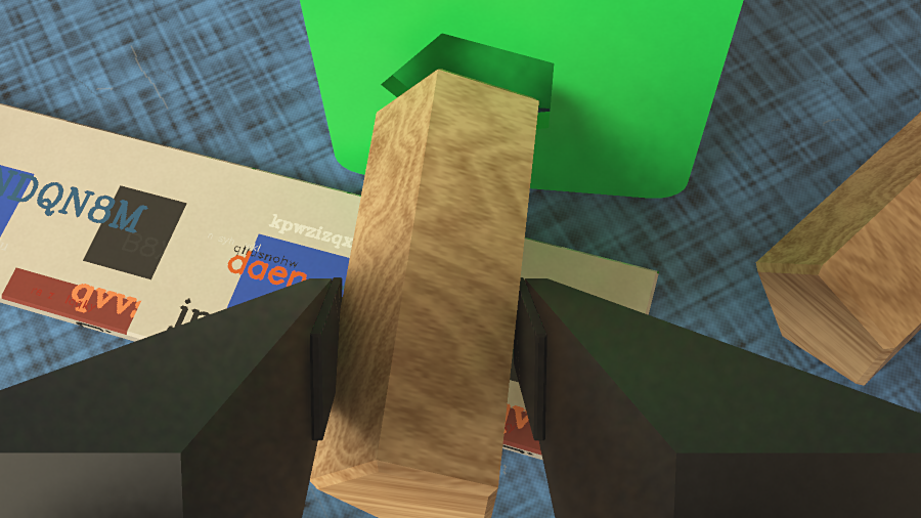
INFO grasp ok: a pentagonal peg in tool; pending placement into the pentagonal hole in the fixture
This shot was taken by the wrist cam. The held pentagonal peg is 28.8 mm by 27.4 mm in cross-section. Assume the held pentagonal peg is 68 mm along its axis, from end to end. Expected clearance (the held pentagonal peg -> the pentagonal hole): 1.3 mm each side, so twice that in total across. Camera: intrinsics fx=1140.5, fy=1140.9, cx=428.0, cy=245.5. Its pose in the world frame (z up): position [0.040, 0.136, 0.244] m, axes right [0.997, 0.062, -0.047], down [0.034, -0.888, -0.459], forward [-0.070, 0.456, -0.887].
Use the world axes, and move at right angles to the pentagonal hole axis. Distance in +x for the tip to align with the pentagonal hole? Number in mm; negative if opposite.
1
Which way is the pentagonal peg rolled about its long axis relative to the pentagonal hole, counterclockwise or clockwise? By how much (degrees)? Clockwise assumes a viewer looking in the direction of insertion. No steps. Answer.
3.2 deg clockwise
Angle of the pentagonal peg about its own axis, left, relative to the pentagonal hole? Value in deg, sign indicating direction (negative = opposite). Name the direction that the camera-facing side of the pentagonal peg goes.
-3.2
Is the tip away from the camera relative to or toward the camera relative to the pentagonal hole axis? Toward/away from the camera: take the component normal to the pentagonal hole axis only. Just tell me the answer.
Toward
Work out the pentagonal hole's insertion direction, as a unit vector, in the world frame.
[0.06, 1.00, 0.00]
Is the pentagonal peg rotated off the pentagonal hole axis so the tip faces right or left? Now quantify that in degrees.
0.6 deg right
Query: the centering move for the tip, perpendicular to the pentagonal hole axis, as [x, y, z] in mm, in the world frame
[1.1, -0.1, -1.8]
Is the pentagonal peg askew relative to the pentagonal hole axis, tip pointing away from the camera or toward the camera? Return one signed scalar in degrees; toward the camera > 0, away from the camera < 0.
-0.7
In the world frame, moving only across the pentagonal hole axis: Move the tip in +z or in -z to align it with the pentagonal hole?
-z
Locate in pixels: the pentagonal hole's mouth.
(474, 91)
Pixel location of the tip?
(464, 116)
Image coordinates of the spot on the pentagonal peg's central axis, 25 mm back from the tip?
(446, 243)
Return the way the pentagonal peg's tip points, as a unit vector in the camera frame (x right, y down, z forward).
[0.13, -0.88, 0.46]
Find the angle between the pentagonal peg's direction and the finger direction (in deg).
52.6
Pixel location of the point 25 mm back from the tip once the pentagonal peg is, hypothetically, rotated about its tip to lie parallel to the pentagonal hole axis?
(447, 244)
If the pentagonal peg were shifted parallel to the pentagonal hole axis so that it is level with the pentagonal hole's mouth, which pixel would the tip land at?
(468, 84)
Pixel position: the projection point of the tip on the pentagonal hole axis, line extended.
(470, 123)
